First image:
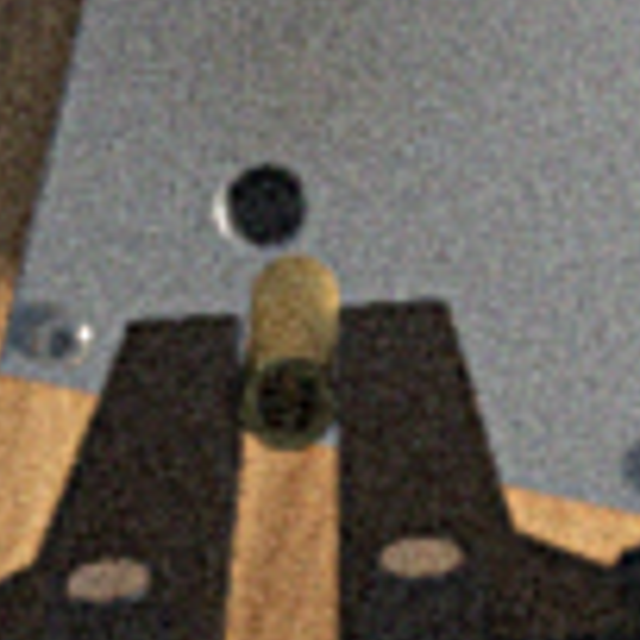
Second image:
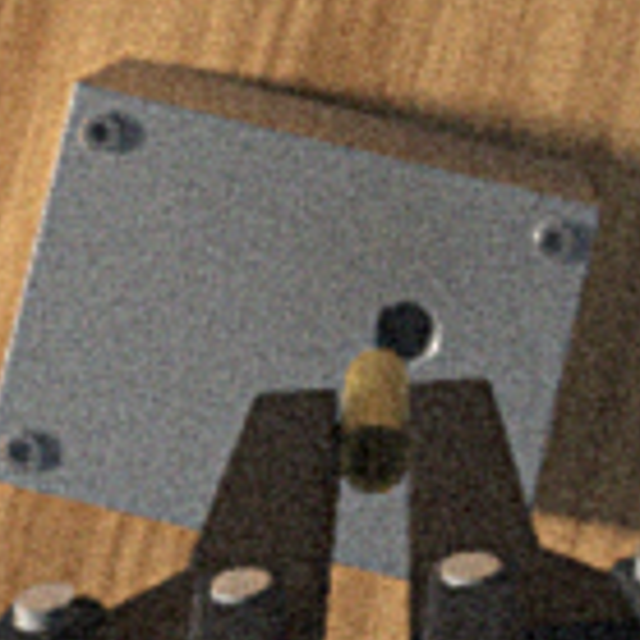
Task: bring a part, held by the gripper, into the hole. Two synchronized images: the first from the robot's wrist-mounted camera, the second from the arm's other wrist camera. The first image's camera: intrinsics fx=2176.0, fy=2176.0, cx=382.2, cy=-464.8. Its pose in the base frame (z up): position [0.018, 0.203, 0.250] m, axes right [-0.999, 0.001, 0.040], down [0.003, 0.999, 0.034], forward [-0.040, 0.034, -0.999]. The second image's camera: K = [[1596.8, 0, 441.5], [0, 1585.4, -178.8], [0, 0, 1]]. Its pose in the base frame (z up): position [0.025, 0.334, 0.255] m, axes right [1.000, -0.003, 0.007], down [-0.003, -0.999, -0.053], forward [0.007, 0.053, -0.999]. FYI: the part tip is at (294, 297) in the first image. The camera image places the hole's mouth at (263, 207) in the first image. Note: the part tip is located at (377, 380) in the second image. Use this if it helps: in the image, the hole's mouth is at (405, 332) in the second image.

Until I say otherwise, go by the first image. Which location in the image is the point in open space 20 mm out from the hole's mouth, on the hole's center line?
(260, 284)
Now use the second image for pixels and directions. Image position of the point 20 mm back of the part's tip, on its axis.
(374, 444)
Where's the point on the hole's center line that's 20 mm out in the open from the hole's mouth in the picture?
(403, 376)
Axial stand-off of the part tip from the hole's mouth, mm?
22.6 mm
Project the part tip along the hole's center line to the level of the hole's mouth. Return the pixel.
(383, 330)
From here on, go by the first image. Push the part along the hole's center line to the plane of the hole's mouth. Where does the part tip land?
(294, 209)
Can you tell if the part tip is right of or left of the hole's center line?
right
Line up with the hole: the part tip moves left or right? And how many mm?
left, 3.0 mm
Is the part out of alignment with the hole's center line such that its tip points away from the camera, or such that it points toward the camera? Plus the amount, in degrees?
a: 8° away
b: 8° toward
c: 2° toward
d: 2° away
d
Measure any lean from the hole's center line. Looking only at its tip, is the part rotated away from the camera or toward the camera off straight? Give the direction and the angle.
Away from the camera, 2°
